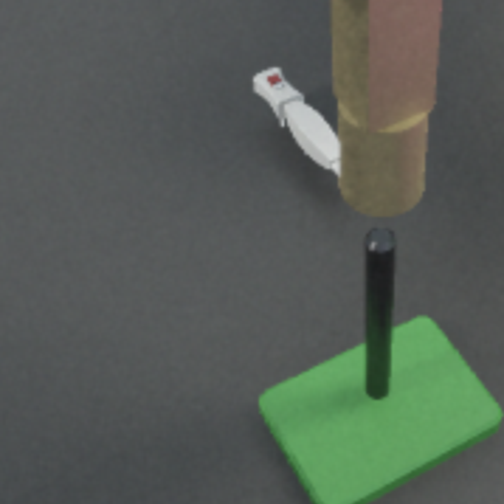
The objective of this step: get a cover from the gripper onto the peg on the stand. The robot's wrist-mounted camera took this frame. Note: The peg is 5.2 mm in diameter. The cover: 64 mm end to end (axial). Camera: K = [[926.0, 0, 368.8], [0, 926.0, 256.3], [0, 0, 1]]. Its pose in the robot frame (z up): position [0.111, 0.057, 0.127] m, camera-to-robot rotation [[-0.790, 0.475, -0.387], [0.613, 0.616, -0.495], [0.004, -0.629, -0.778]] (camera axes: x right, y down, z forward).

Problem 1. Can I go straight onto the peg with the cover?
Yes. It's lined up and straight, so push it straight on.
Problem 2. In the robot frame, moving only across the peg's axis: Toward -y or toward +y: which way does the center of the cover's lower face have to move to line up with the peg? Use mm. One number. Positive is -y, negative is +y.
0.0
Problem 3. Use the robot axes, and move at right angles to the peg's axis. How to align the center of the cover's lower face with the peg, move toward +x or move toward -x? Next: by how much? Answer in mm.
0.0 mm
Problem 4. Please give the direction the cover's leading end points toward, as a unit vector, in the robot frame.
[0.00, 0.00, -1.00]
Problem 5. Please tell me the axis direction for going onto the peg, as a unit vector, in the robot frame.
[0.00, 0.00, -1.00]
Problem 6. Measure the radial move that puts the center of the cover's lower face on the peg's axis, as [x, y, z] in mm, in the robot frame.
[0.0, 0.0, 0.0]
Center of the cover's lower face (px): (381, 187)
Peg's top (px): (380, 235)
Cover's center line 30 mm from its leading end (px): (384, 28)
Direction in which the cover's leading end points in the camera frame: [0.00, 0.63, 0.78]
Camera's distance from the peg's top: 15.2 cm
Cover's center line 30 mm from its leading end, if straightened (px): (384, 28)
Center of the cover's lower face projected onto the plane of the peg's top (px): (380, 235)
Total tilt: 0°
